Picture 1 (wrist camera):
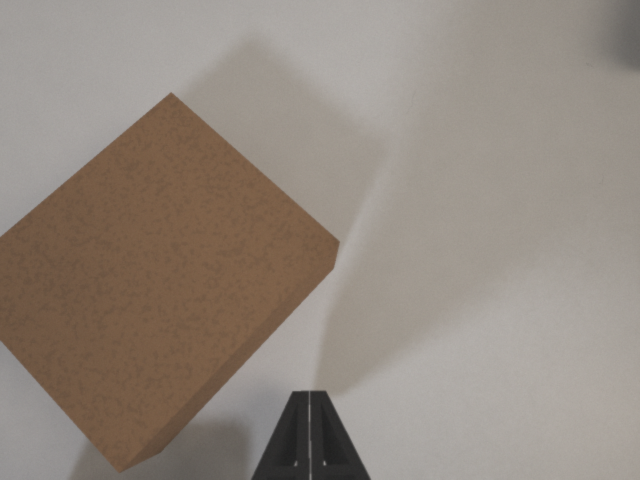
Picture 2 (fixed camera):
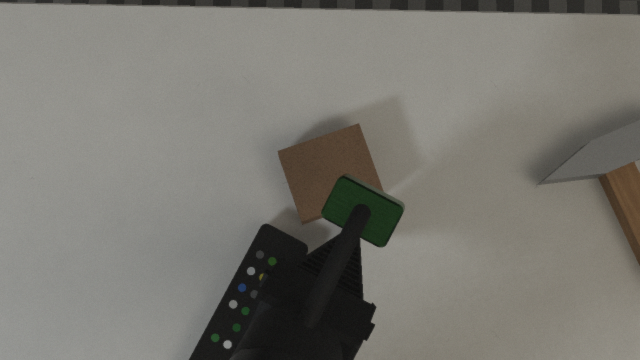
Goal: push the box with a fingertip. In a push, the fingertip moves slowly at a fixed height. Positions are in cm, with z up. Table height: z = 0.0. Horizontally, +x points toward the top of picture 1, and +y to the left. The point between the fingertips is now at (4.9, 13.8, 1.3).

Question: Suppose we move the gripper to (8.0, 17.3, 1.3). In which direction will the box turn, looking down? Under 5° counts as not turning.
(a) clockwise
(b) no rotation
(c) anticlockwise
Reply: b
